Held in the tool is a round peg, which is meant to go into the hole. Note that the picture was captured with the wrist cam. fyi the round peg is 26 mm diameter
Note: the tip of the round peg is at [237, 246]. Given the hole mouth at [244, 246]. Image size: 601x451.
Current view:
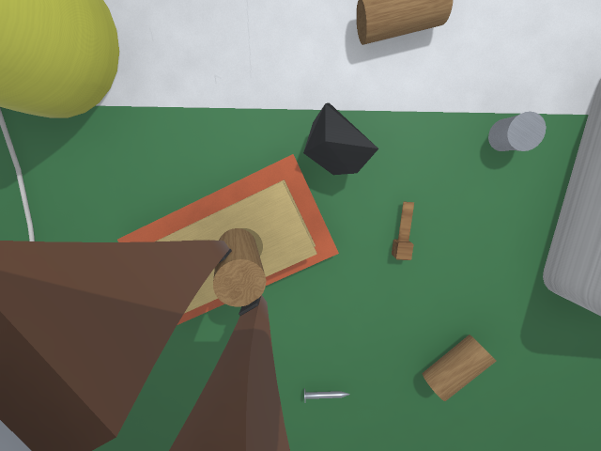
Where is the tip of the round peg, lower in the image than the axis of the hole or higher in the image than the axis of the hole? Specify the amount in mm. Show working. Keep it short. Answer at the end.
Leading end at [237, 246], hole at [244, 246]
Gap along the axis ≈ 6.5 mm
Pushed straight in, it lands at [239, 243]
Its miss has a component of 2.3 px up in the image
Scale that way ≈ 1.36 px/mm
Offset = 2.3 / 1.36 = 1.7 mm
Answer: higher, 1.7 mm
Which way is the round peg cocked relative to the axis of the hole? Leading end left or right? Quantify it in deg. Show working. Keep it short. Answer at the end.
Leading end at [237, 246]
50 mm back along its center line: [239, 278]
If it were straight, that would be at [215, 274]
The difference has a component of 23.4 px right
At about 1.95 px/mm, that's 23.4 / 1.95 = 12.0 mm
Its back end leans asin(12.0 / 50) = 14° that way, so its leading end points left
Answer: left, 14 degrees
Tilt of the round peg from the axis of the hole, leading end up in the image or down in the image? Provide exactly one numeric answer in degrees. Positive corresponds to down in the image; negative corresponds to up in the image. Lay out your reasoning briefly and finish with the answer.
Leading end at [237, 246]
50 mm back along its center line: [239, 278]
If it were straight, that would be at [215, 274]
The difference has a component of 6.0 px down in the image
At about 1.83 px/mm, that's 6.0 / 1.83 = 3.3 mm
Its back end leans asin(3.3 / 50) = 4° that way, so its leading end points up in the image
Answer: -4
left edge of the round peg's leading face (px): [217, 248]
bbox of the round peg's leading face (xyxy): [217, 228, 256, 264]
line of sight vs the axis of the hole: 20 degrees
